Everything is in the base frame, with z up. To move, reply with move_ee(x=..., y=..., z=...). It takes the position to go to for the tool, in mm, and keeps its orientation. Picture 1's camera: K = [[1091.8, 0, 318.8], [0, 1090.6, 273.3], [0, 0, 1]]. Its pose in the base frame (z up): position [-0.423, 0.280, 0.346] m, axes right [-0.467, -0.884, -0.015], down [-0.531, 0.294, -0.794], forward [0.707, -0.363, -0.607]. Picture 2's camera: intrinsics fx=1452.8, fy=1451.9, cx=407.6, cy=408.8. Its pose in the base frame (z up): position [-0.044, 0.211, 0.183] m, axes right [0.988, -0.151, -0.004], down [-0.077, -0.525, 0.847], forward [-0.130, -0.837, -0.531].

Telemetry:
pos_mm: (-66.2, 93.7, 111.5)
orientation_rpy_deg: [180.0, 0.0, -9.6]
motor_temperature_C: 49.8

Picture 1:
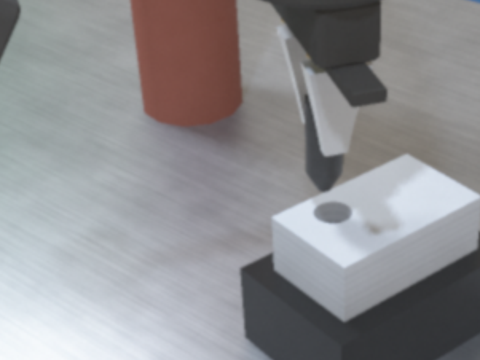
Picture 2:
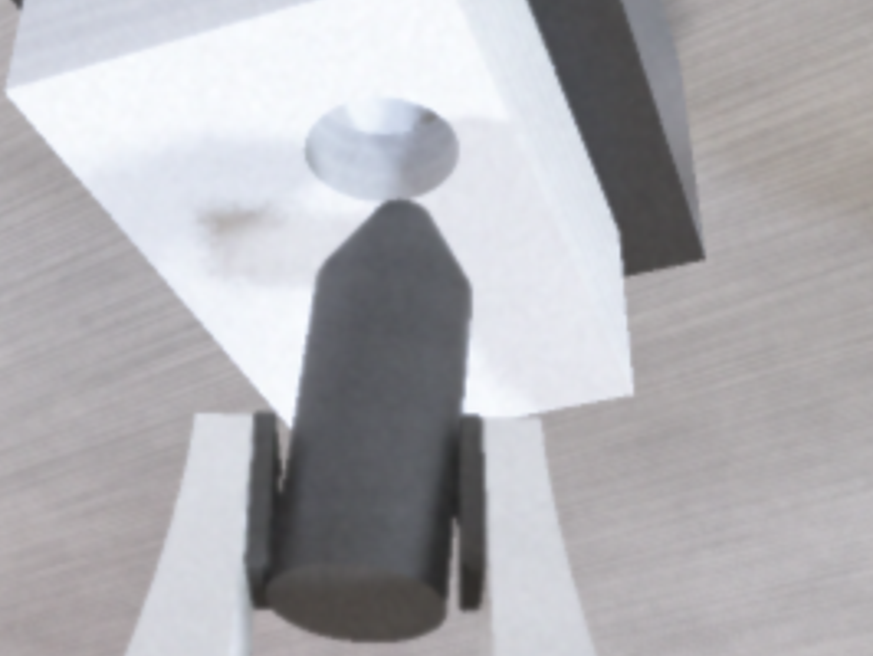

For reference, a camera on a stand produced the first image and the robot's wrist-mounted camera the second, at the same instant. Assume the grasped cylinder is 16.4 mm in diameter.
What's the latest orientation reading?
[180.0, 0.0, -9.6]

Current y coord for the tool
93.7 mm

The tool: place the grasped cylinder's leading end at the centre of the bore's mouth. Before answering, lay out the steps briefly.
Now at (-66.2, 93.7, 111.5)
Move by (-2.8, -2.7, -12.3)
x: -66.2 - 2.8 = -69.0
y: 93.7 - 2.7 = 91.0
z: 111.5 - 12.3 = 99.2
Answer: move_ee(x=-69.0, y=91.0, z=99.2)
